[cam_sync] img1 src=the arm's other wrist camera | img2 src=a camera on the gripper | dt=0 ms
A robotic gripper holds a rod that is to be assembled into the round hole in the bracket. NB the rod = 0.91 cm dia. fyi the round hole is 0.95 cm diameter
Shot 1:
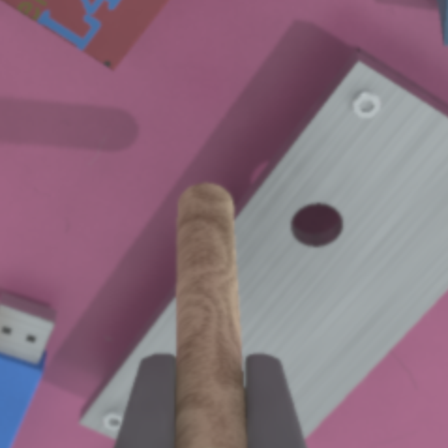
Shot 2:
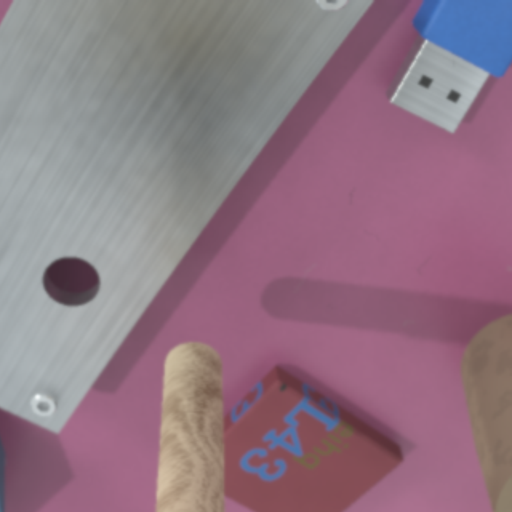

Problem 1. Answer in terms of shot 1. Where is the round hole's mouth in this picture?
(316, 225)
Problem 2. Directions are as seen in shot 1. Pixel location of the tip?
(205, 204)
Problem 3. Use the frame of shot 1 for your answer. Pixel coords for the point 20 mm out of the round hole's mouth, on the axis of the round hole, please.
(326, 293)
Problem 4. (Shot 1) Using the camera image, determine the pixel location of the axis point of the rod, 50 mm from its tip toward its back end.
(210, 413)
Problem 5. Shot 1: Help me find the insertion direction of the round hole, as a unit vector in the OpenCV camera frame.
[0.00, -0.63, 0.78]
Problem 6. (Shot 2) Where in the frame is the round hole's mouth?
(71, 281)
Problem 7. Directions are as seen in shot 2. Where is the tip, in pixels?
(193, 363)
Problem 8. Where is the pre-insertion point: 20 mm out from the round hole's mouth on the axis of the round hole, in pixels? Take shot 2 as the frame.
(57, 353)
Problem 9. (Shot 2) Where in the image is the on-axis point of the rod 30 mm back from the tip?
(190, 495)
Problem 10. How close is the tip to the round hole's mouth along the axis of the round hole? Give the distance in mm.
8.9 mm
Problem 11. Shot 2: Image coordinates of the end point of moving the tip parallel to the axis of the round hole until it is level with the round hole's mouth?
(193, 332)
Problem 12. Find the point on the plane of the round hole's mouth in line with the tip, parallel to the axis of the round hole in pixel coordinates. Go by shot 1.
(205, 176)
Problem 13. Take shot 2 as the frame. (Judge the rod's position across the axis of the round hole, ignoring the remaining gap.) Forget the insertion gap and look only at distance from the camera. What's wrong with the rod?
Too far from the camera.
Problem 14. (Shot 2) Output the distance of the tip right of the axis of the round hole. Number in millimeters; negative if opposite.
20.8
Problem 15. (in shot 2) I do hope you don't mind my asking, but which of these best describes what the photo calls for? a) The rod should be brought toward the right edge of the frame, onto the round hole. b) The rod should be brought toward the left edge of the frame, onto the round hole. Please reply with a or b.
b
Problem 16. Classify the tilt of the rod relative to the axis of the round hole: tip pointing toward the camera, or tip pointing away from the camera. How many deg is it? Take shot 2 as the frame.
0°
